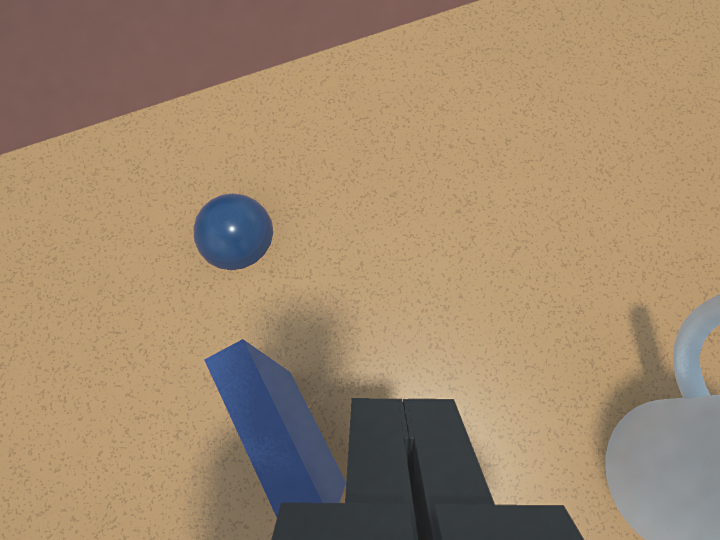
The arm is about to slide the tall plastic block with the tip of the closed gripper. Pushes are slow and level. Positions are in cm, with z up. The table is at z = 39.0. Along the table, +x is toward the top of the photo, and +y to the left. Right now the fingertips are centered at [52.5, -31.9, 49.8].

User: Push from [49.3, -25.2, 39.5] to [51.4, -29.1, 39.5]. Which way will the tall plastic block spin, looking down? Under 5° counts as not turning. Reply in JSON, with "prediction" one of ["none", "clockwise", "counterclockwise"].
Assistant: {"prediction": "counterclockwise"}
